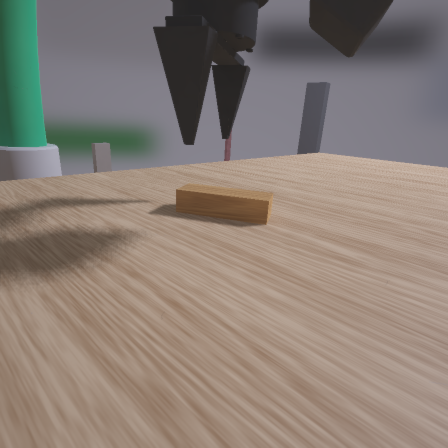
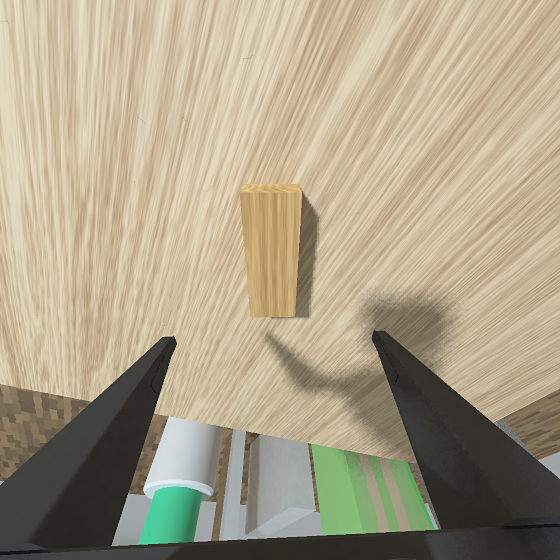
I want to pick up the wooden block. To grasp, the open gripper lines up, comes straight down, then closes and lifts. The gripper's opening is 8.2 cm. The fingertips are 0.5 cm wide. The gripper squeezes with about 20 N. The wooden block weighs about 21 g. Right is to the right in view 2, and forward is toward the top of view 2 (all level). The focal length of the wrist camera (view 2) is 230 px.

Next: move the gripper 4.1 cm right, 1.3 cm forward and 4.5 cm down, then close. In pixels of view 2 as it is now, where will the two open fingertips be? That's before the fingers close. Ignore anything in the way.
(274, 258) and (420, 255)

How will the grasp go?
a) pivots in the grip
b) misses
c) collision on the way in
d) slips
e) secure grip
c

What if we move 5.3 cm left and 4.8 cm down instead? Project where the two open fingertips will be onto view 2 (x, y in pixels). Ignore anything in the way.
(112, 278) and (253, 275)

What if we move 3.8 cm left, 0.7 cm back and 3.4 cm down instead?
(129, 303) and (279, 299)

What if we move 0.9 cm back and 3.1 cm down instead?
(199, 307) and (347, 304)
